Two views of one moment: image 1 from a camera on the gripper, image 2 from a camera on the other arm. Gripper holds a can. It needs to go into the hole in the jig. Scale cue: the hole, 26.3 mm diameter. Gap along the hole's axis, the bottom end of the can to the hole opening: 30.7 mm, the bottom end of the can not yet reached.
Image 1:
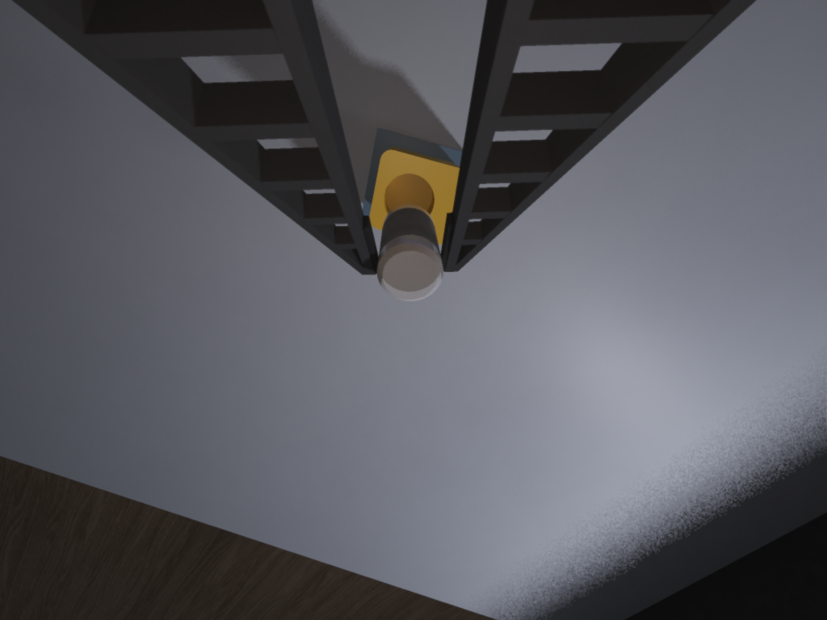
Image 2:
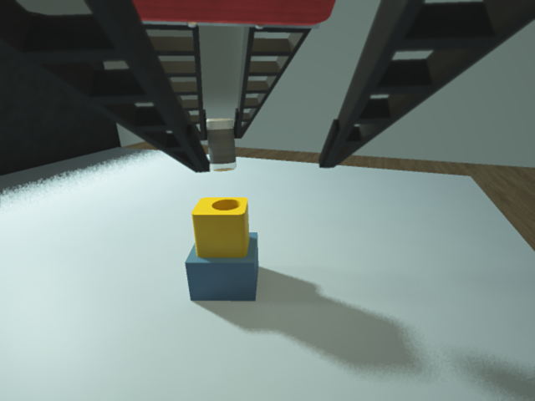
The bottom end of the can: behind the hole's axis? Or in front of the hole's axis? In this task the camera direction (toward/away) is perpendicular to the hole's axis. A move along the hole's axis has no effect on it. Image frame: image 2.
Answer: Behind
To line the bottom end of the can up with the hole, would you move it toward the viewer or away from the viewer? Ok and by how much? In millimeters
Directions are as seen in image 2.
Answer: 6.9 mm toward
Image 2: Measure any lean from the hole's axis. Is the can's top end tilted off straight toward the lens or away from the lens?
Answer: Away from the lens, 8 degrees.
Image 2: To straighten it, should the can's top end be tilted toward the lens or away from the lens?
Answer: Toward the lens, 8 degrees.
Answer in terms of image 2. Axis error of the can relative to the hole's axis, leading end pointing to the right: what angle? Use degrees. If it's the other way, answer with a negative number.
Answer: 1
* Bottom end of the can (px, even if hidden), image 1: (408, 228)
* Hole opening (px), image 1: (408, 200)
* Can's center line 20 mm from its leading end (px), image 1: (409, 247)
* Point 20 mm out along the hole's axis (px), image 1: (409, 208)
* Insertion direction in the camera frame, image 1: [-0.02, -0.45, 0.89]
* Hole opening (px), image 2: (226, 204)
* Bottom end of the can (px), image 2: (223, 169)
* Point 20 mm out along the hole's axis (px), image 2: (224, 183)
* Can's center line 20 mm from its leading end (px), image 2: (221, 146)
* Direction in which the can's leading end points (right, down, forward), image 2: [0.05, 0.96, 0.26]
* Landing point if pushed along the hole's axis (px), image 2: (226, 201)
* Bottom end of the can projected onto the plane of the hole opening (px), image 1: (408, 214)
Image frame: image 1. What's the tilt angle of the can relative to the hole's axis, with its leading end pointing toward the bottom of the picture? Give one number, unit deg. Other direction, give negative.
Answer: -8
